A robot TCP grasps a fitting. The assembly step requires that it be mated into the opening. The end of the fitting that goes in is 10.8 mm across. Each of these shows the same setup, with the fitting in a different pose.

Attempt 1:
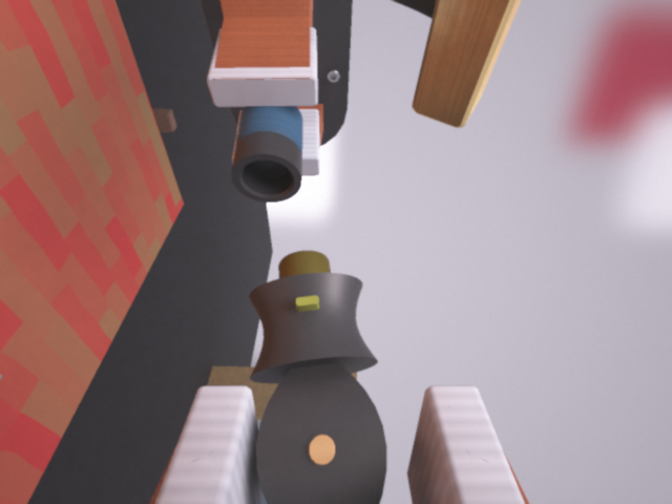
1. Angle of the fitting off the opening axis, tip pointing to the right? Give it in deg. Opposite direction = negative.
-6

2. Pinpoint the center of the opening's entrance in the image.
(267, 180)

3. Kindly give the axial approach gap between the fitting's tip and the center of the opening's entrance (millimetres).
24.5

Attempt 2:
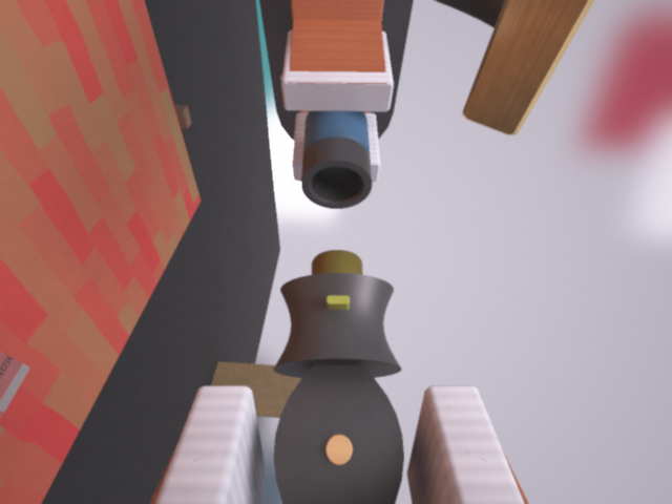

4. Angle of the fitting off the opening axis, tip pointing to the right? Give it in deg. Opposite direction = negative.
0

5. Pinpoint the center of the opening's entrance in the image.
(336, 186)

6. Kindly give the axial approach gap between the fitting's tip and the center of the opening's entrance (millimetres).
21.3

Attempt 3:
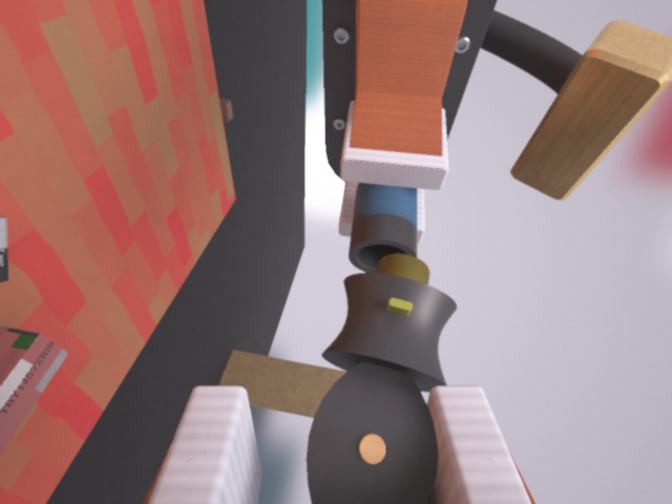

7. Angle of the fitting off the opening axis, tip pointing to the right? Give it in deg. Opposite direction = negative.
9

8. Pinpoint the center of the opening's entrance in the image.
(382, 259)

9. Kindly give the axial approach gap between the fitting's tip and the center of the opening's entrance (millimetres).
8.8

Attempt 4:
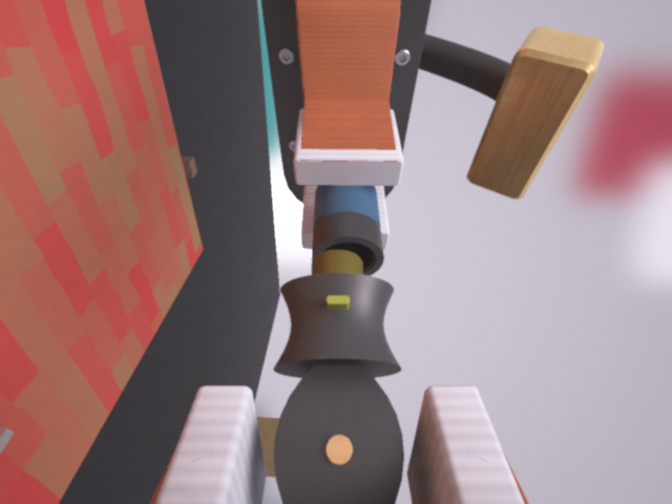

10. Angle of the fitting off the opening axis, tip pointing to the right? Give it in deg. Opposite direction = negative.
0

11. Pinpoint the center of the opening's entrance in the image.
(347, 260)

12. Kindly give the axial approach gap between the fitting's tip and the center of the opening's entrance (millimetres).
6.1

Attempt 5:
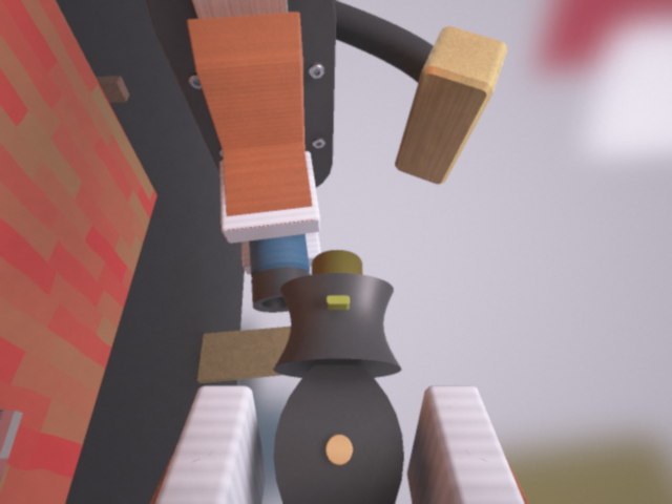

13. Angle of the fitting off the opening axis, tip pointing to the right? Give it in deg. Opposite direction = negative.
9

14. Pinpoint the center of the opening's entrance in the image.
(283, 303)

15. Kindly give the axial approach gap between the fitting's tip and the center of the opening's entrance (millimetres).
1.2

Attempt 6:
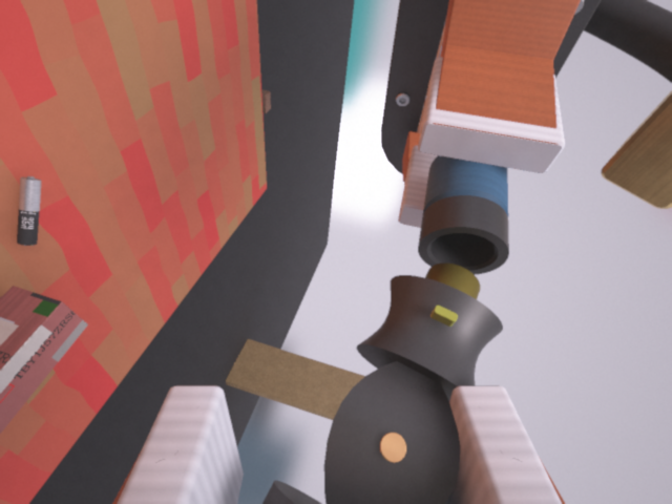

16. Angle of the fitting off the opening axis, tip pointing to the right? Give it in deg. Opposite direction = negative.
14

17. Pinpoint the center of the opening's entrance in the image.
(461, 253)

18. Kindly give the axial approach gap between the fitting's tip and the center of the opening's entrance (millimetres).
3.8

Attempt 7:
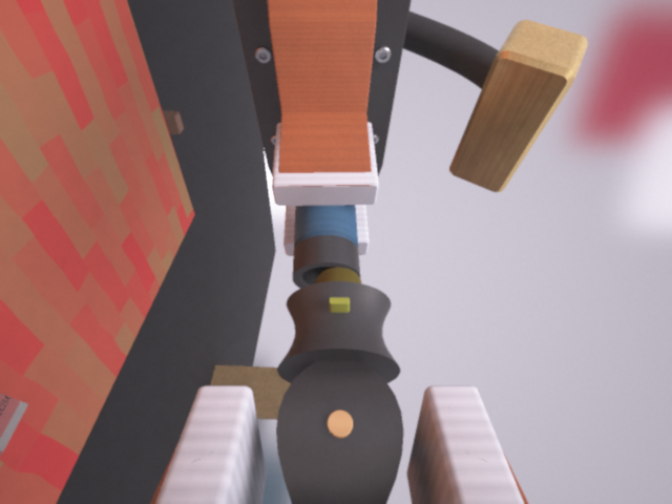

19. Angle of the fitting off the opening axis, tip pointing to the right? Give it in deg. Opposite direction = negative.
2

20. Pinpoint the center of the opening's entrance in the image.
(326, 279)

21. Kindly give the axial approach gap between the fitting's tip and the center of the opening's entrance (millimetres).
4.2
